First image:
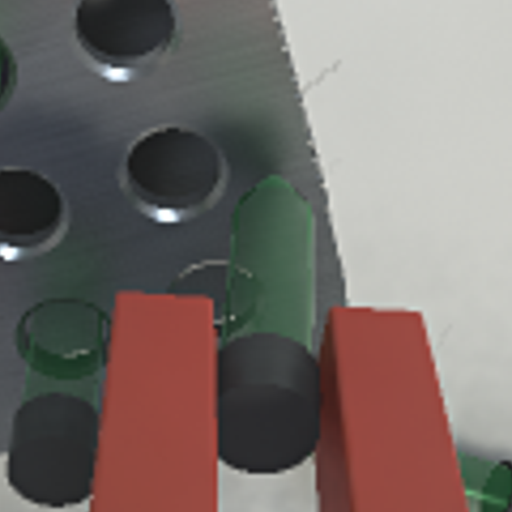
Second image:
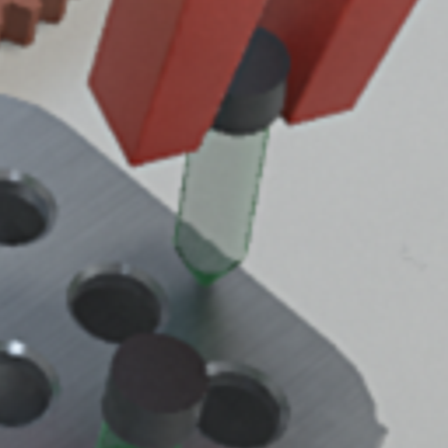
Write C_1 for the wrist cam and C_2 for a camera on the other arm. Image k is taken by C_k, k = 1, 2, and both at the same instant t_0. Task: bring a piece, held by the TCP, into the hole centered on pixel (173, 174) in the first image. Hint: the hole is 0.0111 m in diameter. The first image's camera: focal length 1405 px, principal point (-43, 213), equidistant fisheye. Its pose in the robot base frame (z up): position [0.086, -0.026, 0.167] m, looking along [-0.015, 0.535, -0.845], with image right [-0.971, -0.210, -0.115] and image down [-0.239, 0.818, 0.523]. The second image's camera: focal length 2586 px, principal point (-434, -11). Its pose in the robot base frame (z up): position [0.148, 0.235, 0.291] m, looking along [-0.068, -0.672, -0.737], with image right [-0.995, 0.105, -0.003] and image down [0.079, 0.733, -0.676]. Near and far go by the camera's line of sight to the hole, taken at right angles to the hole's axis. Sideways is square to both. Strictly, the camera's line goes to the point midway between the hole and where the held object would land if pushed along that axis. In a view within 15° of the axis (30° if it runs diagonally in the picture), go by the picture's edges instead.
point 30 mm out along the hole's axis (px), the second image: (157, 154)
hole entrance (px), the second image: (118, 303)
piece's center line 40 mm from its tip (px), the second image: (236, 85)
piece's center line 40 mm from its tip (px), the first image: (263, 396)
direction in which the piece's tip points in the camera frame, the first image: [0.21, -0.52, 0.83]
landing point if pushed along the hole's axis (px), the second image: (204, 280)
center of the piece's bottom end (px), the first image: (274, 183)
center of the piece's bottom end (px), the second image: (205, 279)

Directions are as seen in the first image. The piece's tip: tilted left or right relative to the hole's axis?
right
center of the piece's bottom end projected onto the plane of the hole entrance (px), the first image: (274, 182)

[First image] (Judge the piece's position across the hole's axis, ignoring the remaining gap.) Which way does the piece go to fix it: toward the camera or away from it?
Toward the camera, 2.4 mm.

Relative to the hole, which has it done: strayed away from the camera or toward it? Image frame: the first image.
away
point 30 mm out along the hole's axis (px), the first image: (177, 324)
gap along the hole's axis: 0.3 mm

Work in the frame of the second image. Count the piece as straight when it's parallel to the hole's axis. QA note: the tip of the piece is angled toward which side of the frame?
Right
